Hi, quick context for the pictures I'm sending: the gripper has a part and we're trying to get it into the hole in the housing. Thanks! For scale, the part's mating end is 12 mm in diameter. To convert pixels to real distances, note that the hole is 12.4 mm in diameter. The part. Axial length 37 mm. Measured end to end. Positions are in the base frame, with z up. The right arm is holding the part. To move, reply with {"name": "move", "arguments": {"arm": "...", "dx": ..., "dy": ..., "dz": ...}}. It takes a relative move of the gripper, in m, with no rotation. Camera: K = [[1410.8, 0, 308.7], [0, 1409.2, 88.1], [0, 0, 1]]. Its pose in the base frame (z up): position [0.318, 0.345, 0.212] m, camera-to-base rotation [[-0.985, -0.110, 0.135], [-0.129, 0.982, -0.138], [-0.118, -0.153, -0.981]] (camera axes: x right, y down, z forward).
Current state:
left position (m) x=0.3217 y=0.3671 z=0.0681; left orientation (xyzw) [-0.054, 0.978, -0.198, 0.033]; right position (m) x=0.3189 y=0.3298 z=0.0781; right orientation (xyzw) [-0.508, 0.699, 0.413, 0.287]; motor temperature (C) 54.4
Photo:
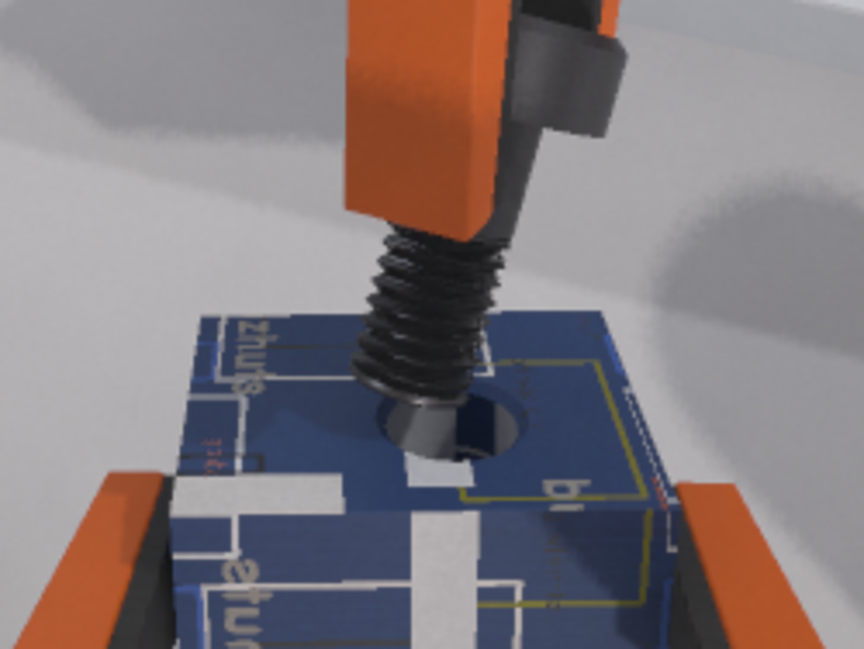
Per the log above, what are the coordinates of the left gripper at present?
x=0.3217 y=0.3671 z=0.0681
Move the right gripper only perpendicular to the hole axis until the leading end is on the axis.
{"name": "move", "arguments": {"arm": "right", "dx": -0.0042, "dy": -0.0003, "dz": 0.0002}}
